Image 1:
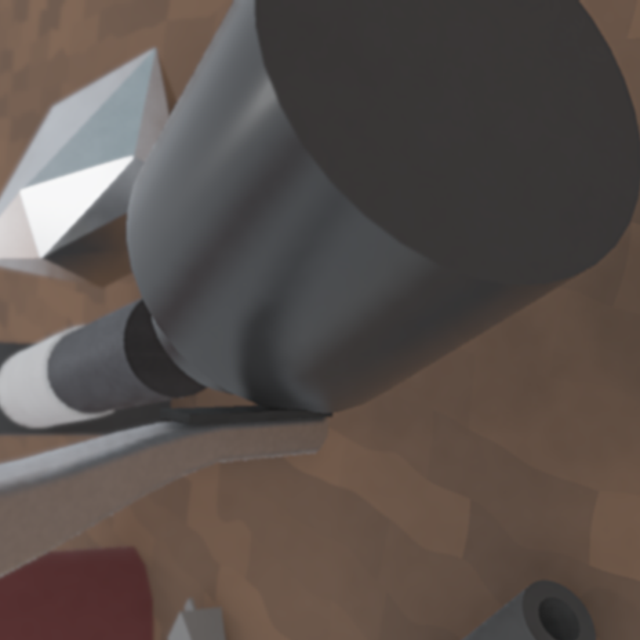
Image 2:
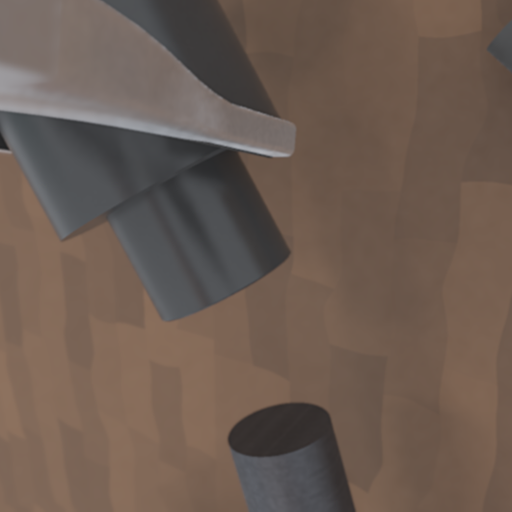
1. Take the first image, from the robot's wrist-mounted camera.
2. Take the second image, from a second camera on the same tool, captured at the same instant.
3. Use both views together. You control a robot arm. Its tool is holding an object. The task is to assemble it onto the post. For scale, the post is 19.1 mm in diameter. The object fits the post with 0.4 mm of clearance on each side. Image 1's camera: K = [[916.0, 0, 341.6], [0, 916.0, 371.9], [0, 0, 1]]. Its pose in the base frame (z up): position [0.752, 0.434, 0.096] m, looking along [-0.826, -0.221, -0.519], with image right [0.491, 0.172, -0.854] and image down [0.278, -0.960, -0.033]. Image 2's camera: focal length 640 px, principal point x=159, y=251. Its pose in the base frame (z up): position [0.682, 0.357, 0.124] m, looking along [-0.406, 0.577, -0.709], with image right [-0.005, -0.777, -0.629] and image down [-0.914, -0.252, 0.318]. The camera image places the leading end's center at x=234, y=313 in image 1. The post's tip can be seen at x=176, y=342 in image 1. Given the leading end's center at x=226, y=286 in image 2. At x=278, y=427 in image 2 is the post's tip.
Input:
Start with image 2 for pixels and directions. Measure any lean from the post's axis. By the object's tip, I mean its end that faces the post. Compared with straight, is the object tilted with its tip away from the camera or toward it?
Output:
It's tilted with its tip toward the camera.

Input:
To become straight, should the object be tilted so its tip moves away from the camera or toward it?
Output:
It should be tilted so its tip moves away from the camera.

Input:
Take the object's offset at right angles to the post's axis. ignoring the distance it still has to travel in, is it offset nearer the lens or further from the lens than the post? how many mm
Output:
nearer the lens, 1.2 mm

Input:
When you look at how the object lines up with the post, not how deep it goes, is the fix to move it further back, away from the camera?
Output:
Yes

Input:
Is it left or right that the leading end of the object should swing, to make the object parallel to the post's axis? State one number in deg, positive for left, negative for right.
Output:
12
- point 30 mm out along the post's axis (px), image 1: x=252, y=318
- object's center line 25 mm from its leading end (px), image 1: x=307, y=238
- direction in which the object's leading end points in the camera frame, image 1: [-0.46, 0.32, 0.83]
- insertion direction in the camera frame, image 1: [-0.52, 0.09, 0.85]
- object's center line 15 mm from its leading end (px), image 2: x=184, y=209
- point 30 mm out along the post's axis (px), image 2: x=233, y=272
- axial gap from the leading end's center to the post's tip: 28.4 mm
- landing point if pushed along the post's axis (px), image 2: x=268, y=433
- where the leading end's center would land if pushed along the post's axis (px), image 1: x=165, y=337

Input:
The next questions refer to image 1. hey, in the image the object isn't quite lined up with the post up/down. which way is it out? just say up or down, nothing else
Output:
up

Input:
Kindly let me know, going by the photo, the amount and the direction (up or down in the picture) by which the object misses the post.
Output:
Up, 1.5 mm
